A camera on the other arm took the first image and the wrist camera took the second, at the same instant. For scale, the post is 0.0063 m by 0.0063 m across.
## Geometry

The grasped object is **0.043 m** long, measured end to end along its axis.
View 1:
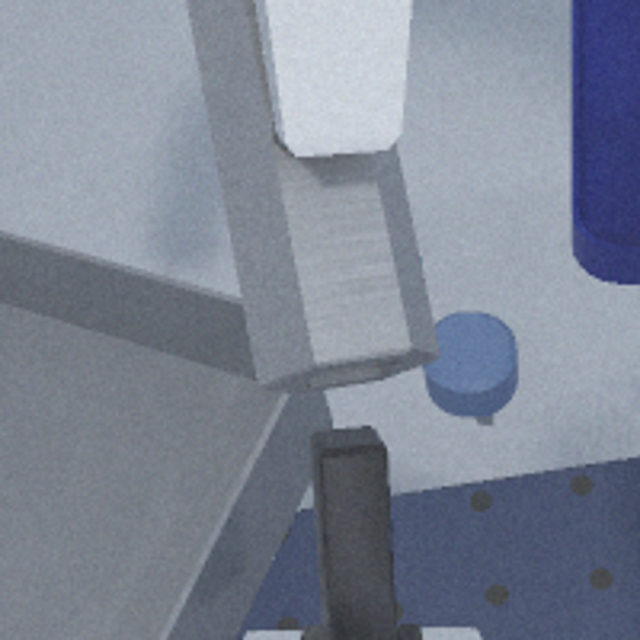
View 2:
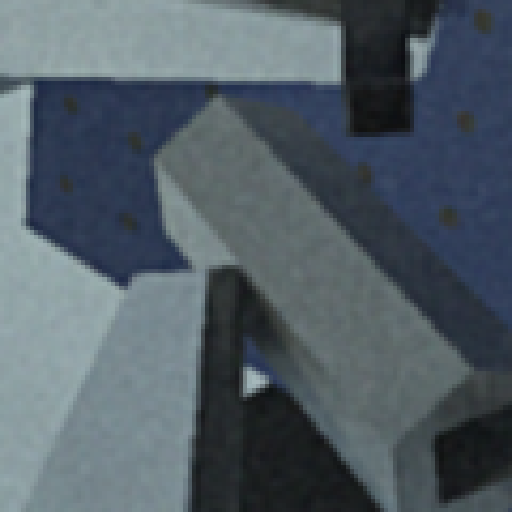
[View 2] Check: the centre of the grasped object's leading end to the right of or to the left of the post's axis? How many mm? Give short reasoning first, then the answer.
Leading end at [228, 168], post at [378, 110]
Gap along the axis ≈ 9.8 mm
Pushed straight on, it lands at [233, 104]
Its miss has a component of 145.1 px left
Scale that way ≈ 11.17 px/mm
Offset = 145.1 / 11.17 = 13.0 mm
Final answer: left, 13.0 mm
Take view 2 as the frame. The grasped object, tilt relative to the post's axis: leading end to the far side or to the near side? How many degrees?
far side, 6°
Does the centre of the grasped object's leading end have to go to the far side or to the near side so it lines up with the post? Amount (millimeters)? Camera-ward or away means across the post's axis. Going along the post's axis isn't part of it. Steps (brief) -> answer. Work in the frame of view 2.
View 2: leading end at [228, 168], post at [378, 110]
View 1: leading end at [351, 374], post at [347, 436]
Let g be the gap along the axis, d the offset away from view 2's camera, and s the offset to the right in view 2
s ≈ -13.0 mm
In view 2 it looks 4.4 mm out along the axis: 0.56 g + 0.82 d + 0.06 s = 4.4
In view 1 it looks 5.0 mm out along the axis: 0.94 g + 0.03 d + 0.33 s = 5.0
Solving: g = 9.9 mm, d = -0.4 mm
Final answer: far side, 0.4 mm
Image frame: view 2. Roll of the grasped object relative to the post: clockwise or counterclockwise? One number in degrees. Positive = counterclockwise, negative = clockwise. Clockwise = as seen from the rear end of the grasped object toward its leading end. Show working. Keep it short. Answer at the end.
Across its leading end, its midline runs from [158, 192] to [297, 145]
Matched to the post, that would run from [157, 190] to [297, 147]
So it's rolled about 2° counterclockwise
Final answer: 2
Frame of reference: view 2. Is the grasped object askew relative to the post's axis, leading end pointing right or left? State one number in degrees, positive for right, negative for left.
-26
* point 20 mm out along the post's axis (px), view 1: [334, 220]
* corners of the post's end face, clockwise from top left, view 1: [314, 430], [370, 424], [381, 443], [323, 449]
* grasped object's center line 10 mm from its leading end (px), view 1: [327, 255]
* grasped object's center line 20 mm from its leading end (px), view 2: [331, 286]
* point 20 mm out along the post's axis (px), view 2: [383, 249]
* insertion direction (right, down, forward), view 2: [-0.02, -0.56, 0.83]
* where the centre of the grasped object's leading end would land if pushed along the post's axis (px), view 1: [357, 488]
